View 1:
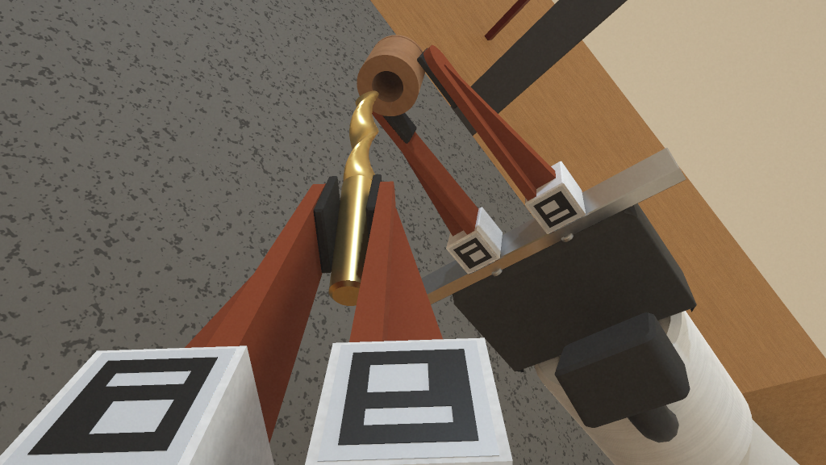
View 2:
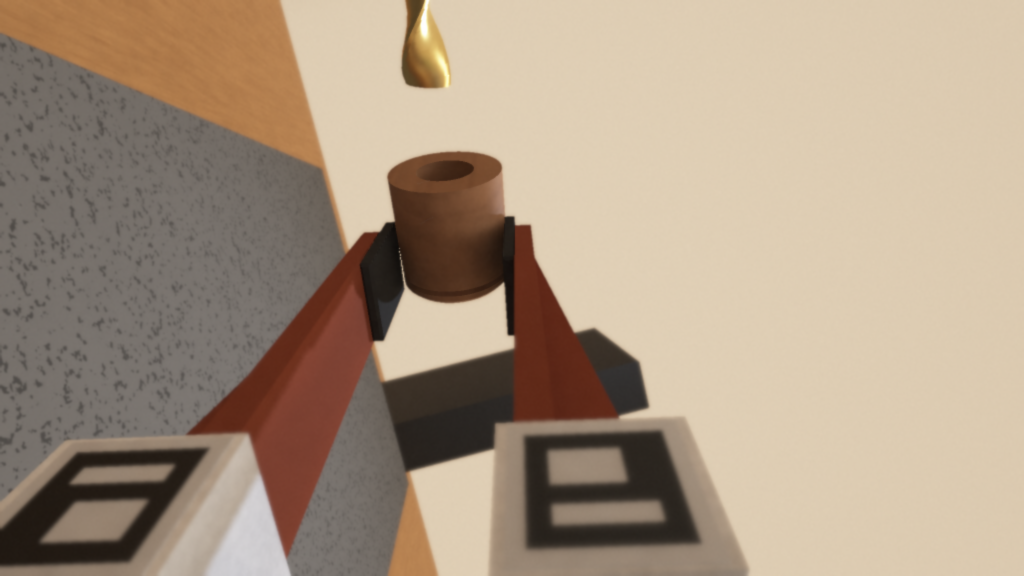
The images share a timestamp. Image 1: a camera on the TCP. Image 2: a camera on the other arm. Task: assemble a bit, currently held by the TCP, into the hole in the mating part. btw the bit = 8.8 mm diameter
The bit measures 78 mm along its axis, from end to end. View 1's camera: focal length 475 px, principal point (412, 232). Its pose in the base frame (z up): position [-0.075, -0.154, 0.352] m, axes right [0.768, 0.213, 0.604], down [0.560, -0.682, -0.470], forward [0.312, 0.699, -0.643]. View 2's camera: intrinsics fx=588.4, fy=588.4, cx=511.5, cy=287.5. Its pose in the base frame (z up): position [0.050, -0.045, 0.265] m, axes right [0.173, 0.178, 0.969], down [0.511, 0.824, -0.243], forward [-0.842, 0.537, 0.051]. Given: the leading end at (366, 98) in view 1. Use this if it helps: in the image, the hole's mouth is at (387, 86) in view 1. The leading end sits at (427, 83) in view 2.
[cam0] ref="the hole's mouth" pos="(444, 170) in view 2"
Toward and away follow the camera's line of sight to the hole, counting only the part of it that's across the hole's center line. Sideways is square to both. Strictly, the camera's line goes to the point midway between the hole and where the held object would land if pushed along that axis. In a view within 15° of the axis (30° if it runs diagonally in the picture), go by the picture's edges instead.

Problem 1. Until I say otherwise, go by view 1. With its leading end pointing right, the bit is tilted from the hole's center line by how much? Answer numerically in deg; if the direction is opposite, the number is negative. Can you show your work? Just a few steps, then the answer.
Leading end at (366, 98)
50 mm back along its center line: (357, 204)
If it were straight, that would be at (323, 181)
The difference has a component of 41.0 px right
At about 4.13 px/mm, that's 41.0 / 4.13 = 9.9 mm
Its rear end leans asin(9.9 / 50) = 11° that way, so its leading end points left
So: -11
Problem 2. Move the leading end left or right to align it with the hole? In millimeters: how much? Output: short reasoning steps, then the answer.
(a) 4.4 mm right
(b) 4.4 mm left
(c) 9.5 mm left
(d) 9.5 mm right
Leading end at (366, 98), hole at (387, 86)
Gap along the axis ≈ 15.3 mm
Pushed straight in, it lands at (376, 81)
Its miss has a component of 12.8 px left
Scale that way ≈ 2.93 px/mm
Offset = 12.8 / 2.93 = 4.4 mm
So: a
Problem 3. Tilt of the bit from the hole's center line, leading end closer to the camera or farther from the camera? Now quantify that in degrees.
Closer, 3 degrees
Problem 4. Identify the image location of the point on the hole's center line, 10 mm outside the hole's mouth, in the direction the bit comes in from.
(382, 98)
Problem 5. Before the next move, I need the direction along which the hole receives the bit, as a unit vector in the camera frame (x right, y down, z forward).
[0.13, -0.62, 0.78]
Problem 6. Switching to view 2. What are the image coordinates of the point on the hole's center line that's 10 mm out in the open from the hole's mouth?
(438, 118)
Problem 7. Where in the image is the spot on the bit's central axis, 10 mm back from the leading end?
(420, 27)
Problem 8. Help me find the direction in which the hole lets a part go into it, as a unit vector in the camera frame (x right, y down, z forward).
[0.05, 0.85, 0.53]
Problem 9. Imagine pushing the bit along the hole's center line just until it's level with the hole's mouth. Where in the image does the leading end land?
(437, 163)
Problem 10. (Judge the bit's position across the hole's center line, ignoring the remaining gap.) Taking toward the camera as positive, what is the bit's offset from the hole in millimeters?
-4.2 mm
